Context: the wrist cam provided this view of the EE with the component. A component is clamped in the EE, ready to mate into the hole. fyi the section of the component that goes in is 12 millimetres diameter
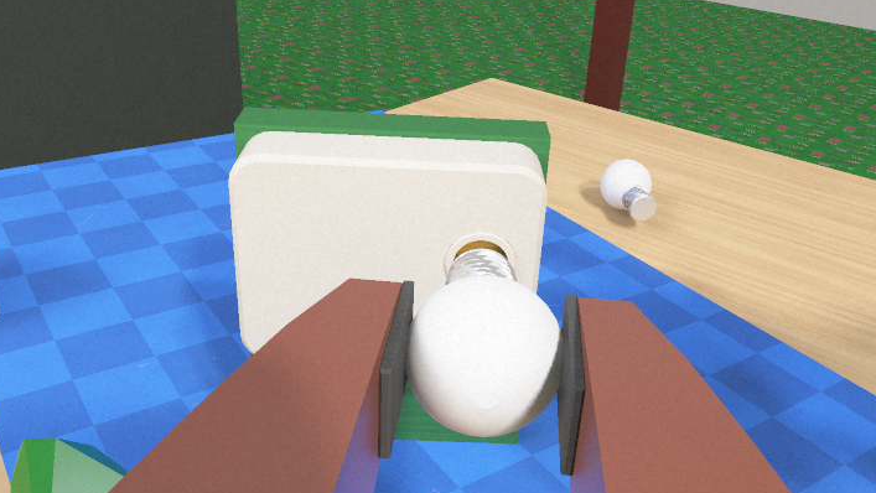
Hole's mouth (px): [480, 265]
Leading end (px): [480, 279]
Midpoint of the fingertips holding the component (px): [486, 327]
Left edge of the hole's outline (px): [452, 267]
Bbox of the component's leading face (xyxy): [447, 247, 514, 309]
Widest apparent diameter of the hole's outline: 56 px
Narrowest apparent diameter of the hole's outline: 49 px
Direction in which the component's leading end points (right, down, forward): [0.01, -0.38, 0.93]
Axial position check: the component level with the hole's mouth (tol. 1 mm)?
No
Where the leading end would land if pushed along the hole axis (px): [474, 181]
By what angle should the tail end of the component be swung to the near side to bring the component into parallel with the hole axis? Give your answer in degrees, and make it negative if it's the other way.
-5
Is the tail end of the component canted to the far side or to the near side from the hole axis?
Near side
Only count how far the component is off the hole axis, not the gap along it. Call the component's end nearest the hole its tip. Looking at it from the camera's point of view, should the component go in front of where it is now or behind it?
behind
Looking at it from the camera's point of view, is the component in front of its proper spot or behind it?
front
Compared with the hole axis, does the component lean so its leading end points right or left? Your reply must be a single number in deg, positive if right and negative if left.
0
